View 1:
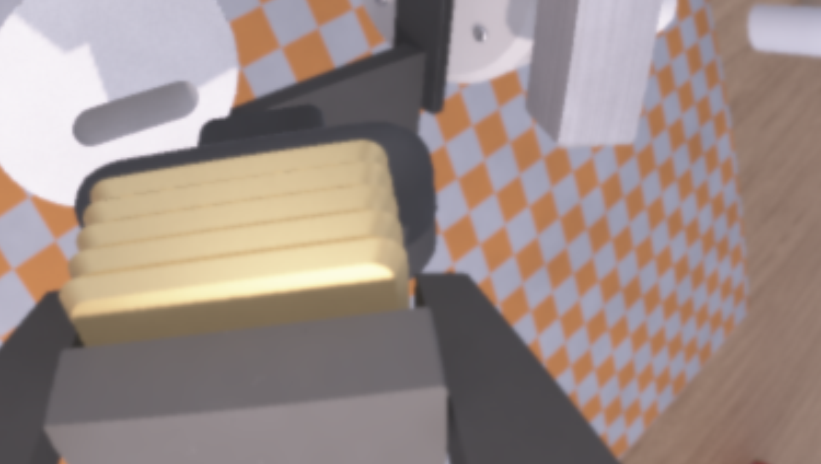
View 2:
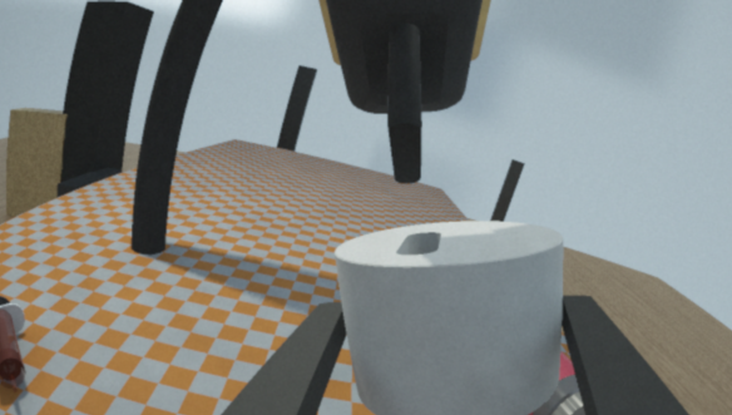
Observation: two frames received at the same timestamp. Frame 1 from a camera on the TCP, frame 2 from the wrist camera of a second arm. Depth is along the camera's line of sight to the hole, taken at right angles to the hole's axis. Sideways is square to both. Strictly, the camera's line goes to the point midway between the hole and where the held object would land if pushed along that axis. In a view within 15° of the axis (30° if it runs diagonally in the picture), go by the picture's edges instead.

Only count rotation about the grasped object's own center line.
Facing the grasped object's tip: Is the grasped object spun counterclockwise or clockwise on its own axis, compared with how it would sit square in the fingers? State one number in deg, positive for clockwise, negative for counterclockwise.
6.6
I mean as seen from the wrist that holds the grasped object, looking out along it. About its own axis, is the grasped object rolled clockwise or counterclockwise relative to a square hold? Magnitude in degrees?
counterclockwise, 6.6 degrees
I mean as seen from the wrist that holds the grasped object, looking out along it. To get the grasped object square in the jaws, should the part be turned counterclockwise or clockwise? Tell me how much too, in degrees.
clockwise, 6.6 degrees
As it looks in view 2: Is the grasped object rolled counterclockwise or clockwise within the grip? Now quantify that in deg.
clockwise, 6.6 degrees
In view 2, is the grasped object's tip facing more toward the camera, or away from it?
toward
